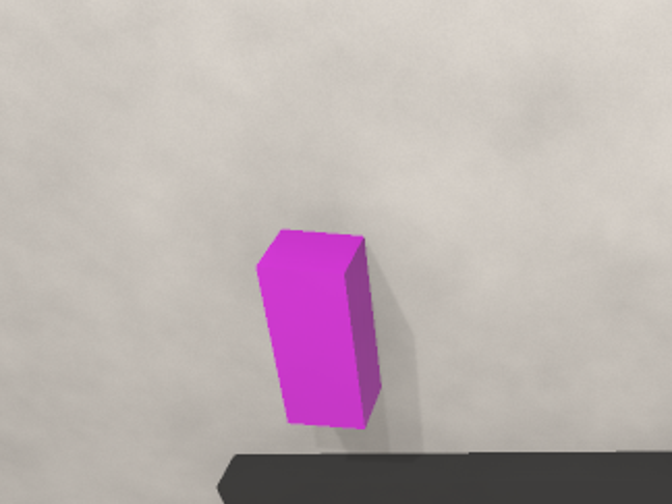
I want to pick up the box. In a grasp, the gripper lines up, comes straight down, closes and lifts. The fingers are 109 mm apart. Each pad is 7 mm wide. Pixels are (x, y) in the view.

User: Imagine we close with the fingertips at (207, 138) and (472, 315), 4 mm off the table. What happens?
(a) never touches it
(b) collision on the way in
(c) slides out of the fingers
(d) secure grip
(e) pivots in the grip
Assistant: c
